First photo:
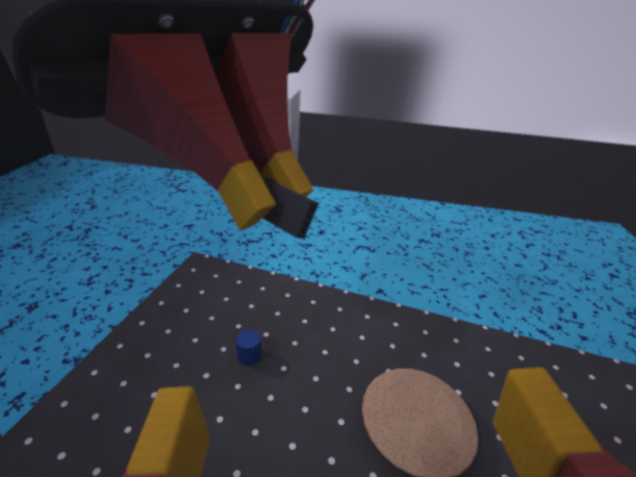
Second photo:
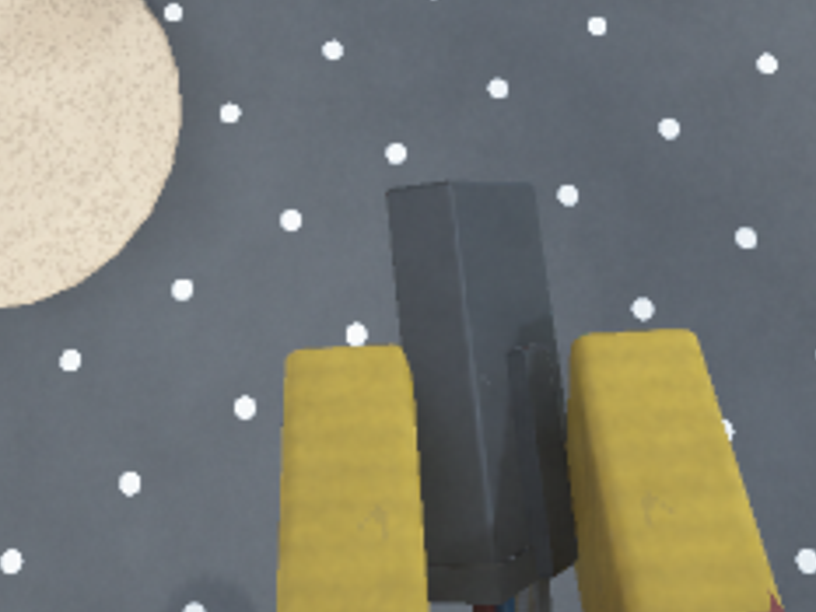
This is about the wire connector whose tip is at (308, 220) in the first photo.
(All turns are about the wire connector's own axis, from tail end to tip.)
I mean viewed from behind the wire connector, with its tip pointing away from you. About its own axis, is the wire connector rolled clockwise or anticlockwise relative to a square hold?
Anticlockwise
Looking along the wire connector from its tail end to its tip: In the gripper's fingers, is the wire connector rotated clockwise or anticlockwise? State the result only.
Anticlockwise
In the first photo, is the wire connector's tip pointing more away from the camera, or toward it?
Toward
